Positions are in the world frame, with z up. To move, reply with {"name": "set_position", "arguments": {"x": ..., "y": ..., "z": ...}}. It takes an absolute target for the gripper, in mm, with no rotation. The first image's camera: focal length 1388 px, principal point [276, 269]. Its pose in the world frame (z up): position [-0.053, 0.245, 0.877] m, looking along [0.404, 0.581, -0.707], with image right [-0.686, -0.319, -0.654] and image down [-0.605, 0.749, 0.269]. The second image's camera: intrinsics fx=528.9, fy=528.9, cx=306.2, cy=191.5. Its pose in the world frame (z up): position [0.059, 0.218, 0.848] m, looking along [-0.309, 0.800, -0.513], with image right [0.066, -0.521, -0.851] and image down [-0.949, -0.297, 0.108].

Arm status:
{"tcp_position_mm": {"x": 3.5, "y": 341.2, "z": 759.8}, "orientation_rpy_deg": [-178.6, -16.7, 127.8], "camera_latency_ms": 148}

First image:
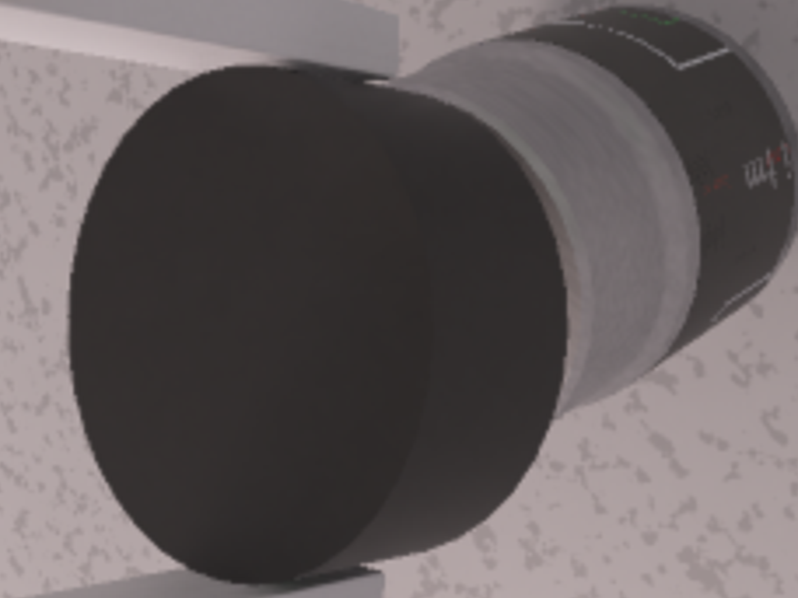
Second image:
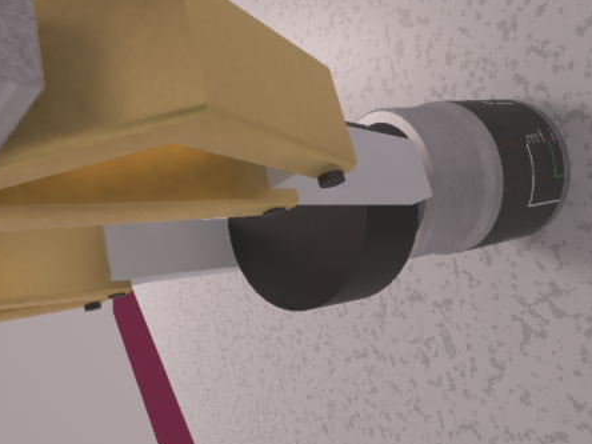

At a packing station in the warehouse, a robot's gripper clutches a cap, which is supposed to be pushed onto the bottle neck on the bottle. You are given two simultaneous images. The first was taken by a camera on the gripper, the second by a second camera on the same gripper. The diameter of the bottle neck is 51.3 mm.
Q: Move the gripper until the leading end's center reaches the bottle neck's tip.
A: {"name": "set_position", "arguments": {"x": 8.7, "y": 345.1, "z": 741.4}}
